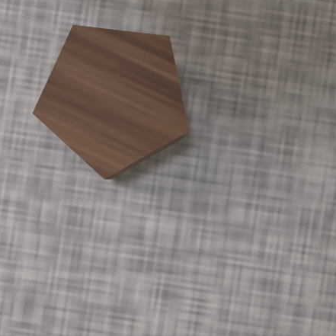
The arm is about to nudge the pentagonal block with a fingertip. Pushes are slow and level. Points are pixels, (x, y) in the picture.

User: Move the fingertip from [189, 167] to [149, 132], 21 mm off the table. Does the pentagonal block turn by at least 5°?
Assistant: No.
